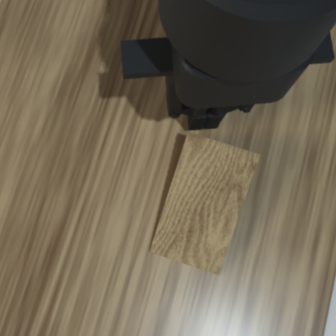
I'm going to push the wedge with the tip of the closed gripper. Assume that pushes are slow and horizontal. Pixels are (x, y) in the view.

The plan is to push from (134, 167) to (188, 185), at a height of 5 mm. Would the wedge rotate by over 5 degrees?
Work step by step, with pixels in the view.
In the view, it goes mostly right.
The center of mass is at (207, 190).
The push's line passes through the center of mass.
Pushing right, through the center of mass, slides it with almost no turn.
Answer: No.
